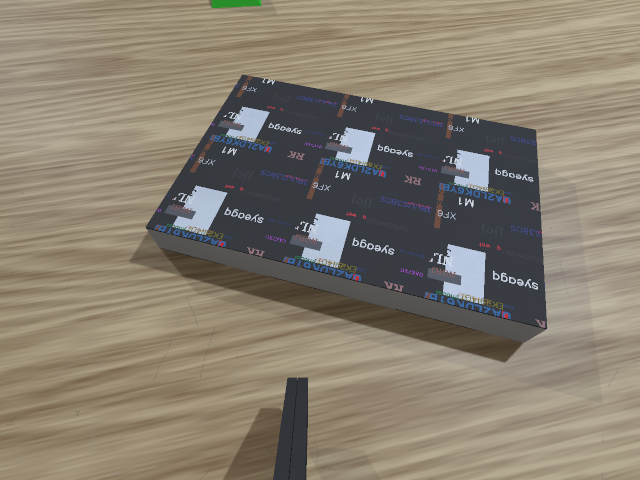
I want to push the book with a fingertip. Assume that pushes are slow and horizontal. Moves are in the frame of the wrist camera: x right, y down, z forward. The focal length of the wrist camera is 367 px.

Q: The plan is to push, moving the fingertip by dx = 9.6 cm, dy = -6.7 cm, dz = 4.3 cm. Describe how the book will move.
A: It slides, and turns counterclockwise by about 30° (seen from above).
